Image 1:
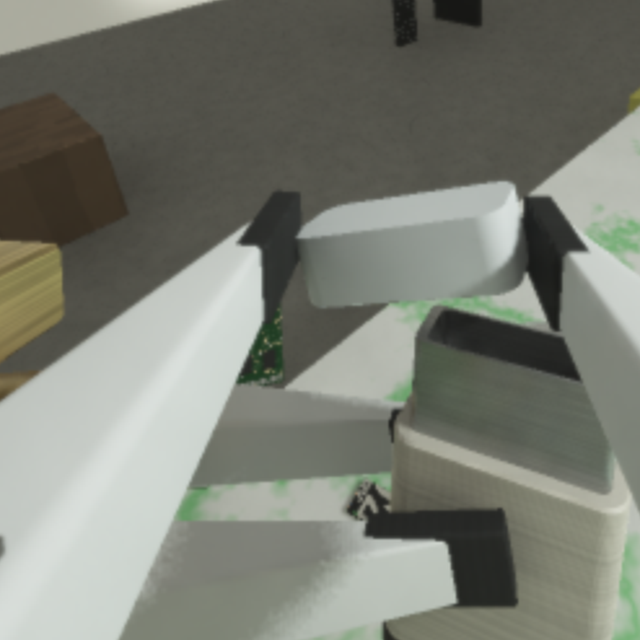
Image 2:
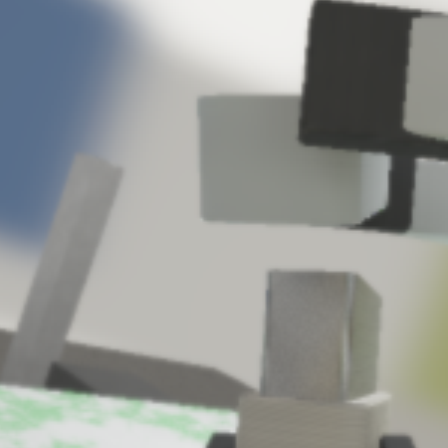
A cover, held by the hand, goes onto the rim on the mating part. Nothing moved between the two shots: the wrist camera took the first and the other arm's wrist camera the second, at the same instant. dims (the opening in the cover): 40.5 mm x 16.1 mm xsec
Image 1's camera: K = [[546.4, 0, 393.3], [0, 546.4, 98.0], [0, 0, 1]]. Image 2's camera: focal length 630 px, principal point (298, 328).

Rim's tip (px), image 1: (517, 344)
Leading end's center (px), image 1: (419, 277)
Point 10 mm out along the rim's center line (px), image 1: (522, 297)
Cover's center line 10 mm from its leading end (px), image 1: (407, 232)
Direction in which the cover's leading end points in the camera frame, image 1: [0.24, 0.97, 0.07]
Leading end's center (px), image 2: (308, 211)
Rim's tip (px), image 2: (332, 286)
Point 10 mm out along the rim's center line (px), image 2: (335, 233)
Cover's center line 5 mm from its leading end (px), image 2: (309, 178)
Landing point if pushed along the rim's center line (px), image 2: (304, 268)
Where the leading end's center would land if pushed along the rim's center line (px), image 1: (416, 317)
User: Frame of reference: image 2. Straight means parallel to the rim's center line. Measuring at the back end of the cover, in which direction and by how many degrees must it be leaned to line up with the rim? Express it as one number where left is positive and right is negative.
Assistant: -2.5°
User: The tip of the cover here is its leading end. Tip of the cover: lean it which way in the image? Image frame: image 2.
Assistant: Left
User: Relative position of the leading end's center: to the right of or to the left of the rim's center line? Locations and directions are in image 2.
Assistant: Left
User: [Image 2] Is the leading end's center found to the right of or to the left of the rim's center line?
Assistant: Left
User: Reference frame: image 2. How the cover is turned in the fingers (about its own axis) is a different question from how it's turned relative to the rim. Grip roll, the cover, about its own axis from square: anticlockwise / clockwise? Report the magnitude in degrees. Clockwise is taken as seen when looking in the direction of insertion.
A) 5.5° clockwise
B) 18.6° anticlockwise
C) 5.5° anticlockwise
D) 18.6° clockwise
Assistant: D
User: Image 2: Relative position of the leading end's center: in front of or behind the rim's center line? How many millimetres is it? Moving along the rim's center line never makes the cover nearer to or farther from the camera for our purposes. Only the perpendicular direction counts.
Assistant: In front, 20.7 mm
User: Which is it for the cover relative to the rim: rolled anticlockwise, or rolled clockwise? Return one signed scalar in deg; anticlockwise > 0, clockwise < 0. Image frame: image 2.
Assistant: 1.3
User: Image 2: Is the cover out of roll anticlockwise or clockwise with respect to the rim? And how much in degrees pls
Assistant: Anticlockwise, 1.3°
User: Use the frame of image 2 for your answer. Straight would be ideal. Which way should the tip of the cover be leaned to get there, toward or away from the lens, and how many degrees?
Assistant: Toward the lens, 17.5°
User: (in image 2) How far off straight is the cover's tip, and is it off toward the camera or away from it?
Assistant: 17.5°, away from the camera
